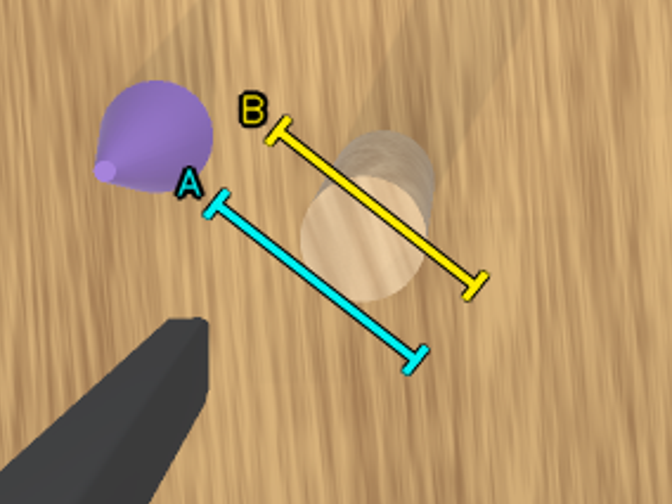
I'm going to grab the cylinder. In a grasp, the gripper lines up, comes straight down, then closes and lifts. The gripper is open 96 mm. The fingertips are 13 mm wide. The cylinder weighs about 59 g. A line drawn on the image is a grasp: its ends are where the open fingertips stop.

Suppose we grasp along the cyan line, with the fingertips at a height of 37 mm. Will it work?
No
